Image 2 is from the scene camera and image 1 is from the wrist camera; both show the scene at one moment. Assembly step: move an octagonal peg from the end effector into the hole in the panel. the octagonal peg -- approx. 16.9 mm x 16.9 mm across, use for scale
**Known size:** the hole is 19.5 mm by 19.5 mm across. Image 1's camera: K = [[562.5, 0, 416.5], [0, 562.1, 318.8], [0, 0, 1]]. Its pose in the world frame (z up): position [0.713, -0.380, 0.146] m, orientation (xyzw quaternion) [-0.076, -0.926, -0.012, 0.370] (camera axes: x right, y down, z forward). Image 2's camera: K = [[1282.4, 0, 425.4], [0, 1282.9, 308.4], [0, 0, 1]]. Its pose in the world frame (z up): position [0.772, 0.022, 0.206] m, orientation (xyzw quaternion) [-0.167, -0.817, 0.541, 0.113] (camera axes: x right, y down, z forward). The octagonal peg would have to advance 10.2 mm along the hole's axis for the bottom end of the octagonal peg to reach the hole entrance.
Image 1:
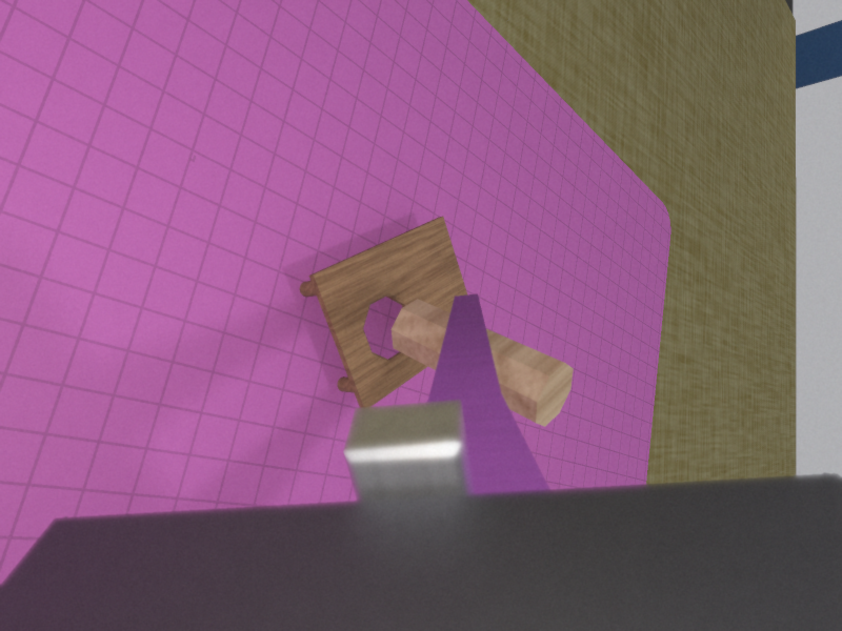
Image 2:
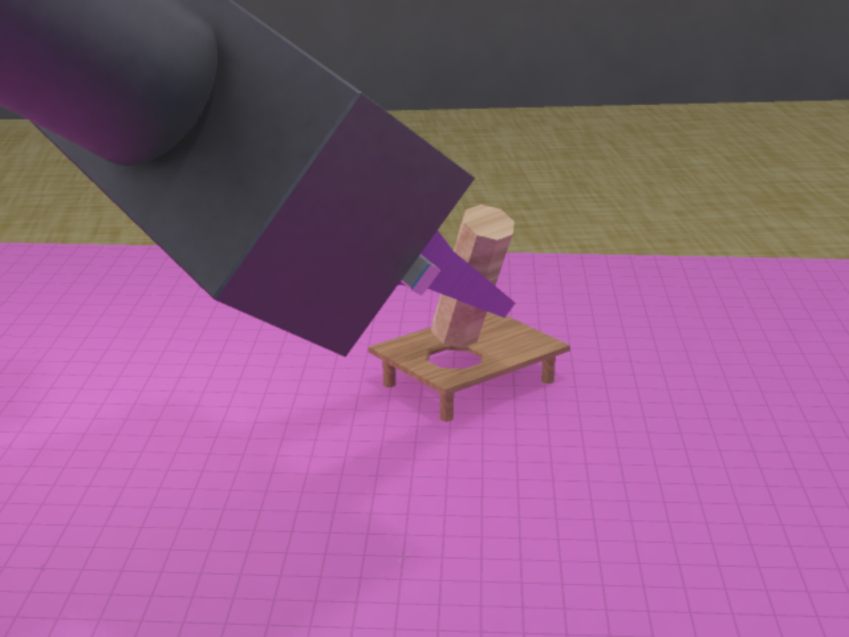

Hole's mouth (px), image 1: (390, 327)
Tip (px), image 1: (411, 326)
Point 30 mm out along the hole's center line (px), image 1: (458, 325)
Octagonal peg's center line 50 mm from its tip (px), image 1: (550, 393)
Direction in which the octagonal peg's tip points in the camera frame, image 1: [-0.73, -0.34, 0.60]
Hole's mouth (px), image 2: (455, 355)
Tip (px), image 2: (455, 330)
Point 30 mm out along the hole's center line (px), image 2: (456, 279)
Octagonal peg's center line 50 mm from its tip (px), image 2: (488, 224)
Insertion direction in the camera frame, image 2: [0.00, 0.92, 0.39]
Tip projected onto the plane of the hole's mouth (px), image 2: (454, 355)
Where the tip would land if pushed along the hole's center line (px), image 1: (390, 327)
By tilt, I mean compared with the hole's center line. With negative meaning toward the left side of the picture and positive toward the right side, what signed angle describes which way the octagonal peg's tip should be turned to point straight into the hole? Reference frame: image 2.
+12°
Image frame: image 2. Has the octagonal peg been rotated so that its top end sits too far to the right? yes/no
yes
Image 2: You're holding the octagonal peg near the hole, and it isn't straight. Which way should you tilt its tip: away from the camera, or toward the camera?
toward
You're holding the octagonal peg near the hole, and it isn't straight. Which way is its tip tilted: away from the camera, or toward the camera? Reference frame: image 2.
away
